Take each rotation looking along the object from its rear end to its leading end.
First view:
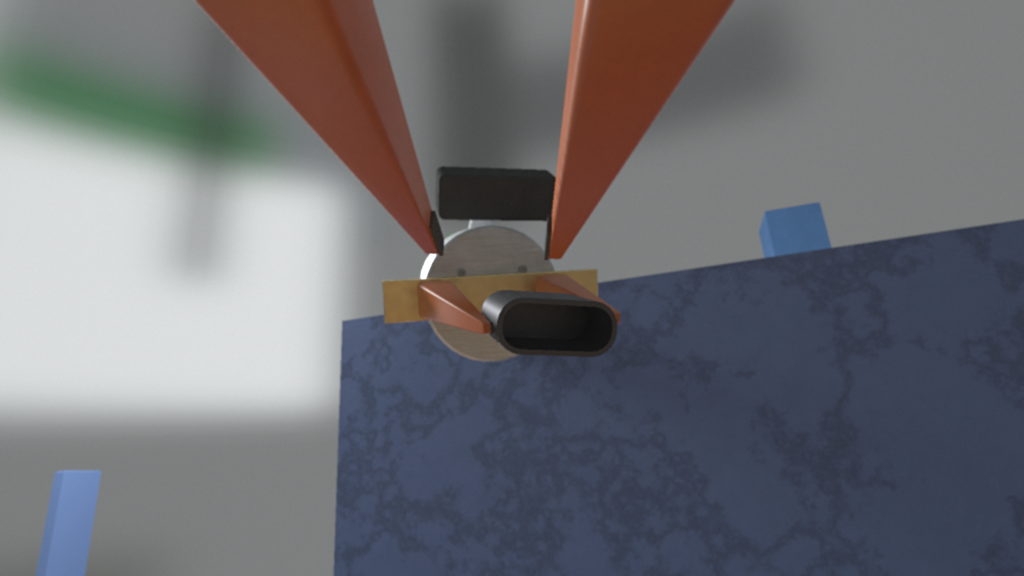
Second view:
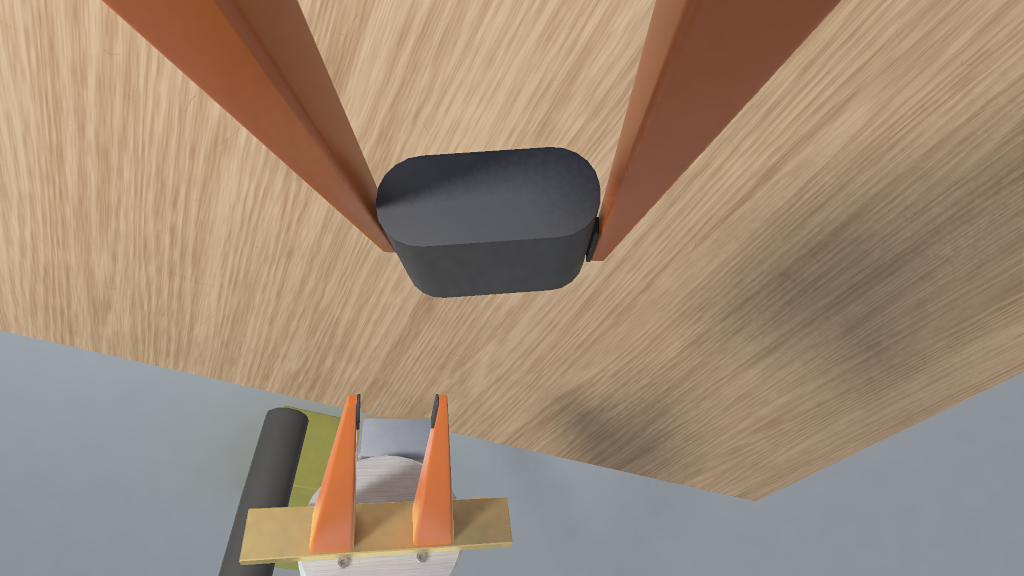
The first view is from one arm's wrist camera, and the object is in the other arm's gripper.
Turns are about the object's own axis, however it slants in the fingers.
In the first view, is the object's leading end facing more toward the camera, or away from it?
Toward
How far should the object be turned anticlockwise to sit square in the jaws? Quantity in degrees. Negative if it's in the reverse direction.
-7
